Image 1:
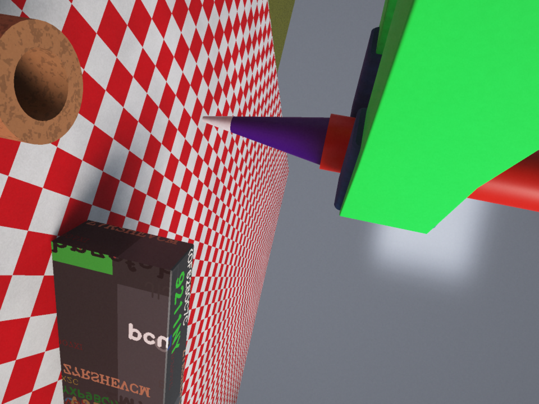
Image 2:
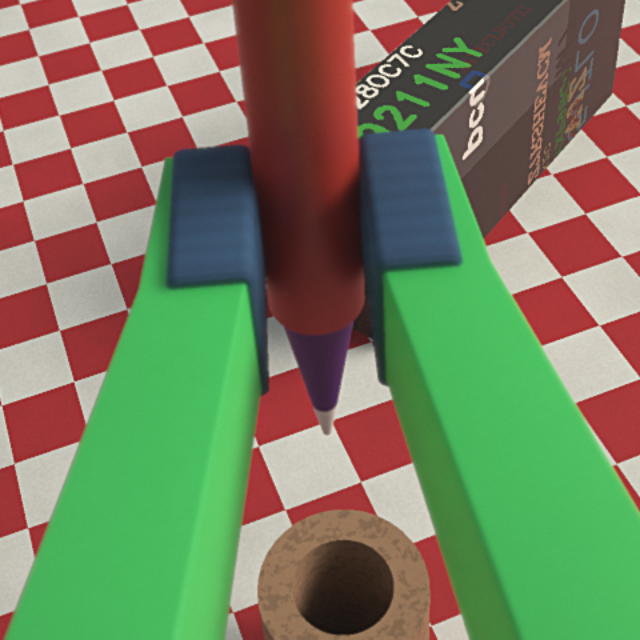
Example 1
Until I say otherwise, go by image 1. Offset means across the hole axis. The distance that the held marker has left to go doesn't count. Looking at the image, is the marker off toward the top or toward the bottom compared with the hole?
It's off toward the bottom of the image.
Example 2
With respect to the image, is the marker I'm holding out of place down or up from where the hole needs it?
down
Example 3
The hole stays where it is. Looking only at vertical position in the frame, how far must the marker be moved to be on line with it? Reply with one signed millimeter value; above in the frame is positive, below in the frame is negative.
+1.0 mm
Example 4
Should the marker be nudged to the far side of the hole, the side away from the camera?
No
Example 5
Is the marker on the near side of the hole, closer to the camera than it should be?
No
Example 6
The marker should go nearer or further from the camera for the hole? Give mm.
Nearer, 2.0 mm.
